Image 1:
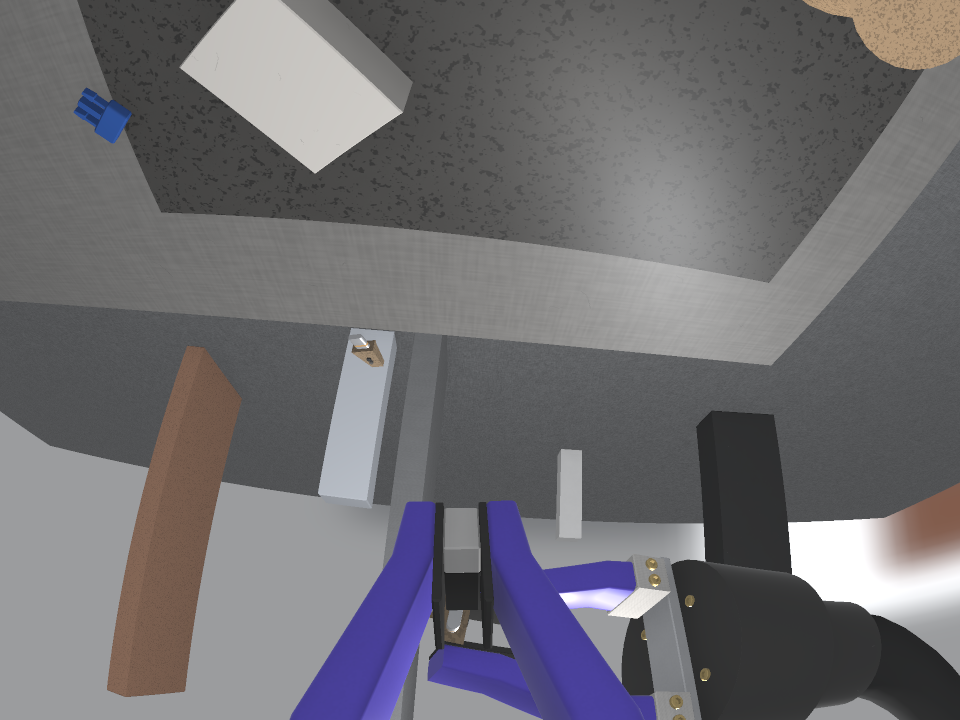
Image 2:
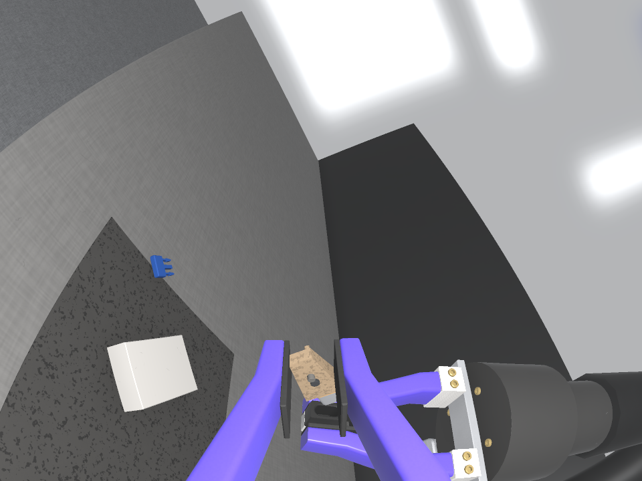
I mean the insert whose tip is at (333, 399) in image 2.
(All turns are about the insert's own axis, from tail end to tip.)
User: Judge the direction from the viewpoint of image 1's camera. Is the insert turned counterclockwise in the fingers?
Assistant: no
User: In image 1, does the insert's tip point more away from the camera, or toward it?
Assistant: toward
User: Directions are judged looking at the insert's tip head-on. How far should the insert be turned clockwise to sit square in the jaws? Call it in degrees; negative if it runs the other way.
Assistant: -7
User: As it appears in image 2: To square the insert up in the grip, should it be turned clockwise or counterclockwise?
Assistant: clockwise
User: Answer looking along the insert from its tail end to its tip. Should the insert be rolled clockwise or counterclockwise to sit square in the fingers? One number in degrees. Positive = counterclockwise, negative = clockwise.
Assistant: -7
